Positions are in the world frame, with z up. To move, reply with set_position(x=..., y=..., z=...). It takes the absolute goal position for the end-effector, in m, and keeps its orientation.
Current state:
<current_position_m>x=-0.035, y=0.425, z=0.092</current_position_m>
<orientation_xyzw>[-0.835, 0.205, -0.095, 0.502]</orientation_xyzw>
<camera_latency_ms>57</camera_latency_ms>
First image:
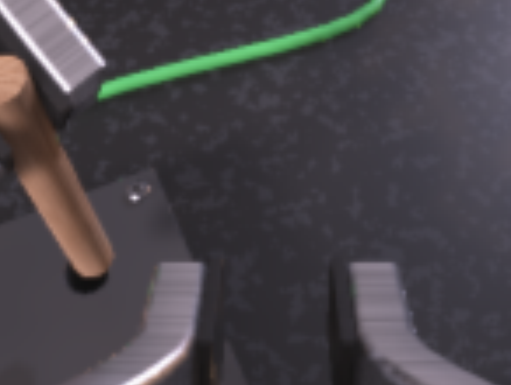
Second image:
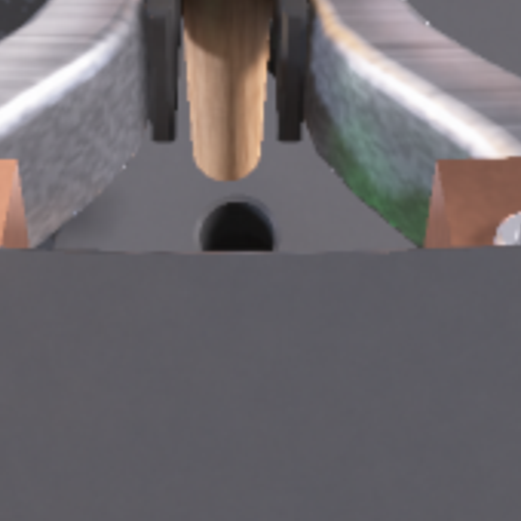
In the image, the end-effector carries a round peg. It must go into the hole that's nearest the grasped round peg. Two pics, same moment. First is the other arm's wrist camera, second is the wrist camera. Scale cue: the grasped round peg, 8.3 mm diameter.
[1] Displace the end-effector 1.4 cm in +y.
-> set_position(x=-0.035, y=0.439, z=0.092)

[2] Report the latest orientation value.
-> [-0.835, 0.205, -0.095, 0.502]
